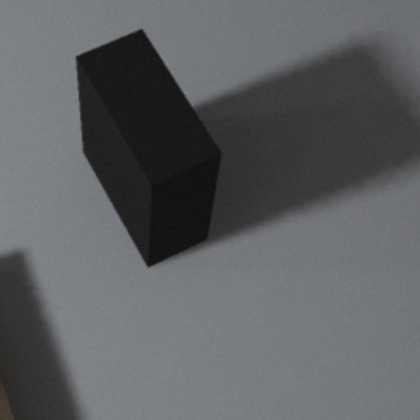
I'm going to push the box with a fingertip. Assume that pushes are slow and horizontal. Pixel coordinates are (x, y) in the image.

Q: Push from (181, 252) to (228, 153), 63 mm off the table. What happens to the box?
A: It slides, and turns counterclockwise by about 40° (seen from above).
